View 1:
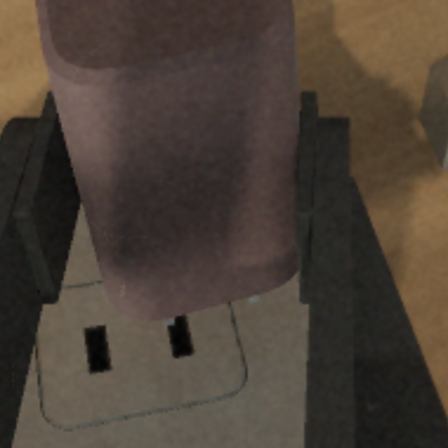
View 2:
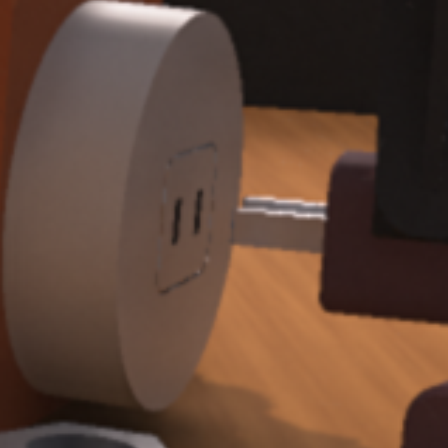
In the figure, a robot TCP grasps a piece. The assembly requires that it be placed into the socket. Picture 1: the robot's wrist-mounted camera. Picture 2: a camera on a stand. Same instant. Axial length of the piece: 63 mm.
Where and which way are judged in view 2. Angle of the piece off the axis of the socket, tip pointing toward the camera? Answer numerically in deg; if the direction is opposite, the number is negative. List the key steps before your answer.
If it were straight, the piece would be seen about 75° from end-on
It's seen about 83° from end-on
Its back end leans 83 - 75 = 8° away from the camera, so its tip points toward the camera
=> 8
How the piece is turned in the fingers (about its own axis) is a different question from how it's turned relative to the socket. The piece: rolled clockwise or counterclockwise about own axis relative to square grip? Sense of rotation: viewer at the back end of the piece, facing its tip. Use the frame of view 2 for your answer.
counterclockwise
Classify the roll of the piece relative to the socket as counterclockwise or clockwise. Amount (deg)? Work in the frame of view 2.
1° counterclockwise
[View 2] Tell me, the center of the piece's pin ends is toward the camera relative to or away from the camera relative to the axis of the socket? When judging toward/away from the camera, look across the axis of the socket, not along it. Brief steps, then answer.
View 2: tip at [236, 220], socket at [187, 216]
View 1: tip at [208, 297], socket at [139, 341]
Let g be the gap along the axis, d the offset away from view 2's camera, and s the offset downward in view 2
s ≈ -0.6 mm
In view 2 it looks 8.6 mm out along the axis: 0.96 g + 0.28 d = 8.6
In view 1 it looks 10.1 mm across the axis (right is positive): -1.0 d = 10.1
Solving: g = 11.9 mm, d = -10.1 mm
=> toward
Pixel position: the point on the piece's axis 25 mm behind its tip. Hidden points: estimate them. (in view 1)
[192, 193]
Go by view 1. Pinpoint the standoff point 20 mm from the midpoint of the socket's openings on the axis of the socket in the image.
[141, 261]
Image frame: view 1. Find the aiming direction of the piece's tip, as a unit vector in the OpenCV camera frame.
[0.00, 0.76, 0.65]
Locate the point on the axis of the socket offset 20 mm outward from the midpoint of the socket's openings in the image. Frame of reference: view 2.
[294, 231]
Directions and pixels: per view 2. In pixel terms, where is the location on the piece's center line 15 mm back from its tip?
[322, 228]
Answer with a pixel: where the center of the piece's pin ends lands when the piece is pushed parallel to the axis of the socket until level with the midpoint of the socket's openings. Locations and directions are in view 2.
[171, 211]
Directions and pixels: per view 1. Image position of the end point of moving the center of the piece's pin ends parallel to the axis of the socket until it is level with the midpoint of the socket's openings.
[204, 342]
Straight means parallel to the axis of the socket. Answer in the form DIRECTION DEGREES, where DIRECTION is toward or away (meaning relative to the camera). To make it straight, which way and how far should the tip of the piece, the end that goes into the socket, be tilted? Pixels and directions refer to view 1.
toward 2
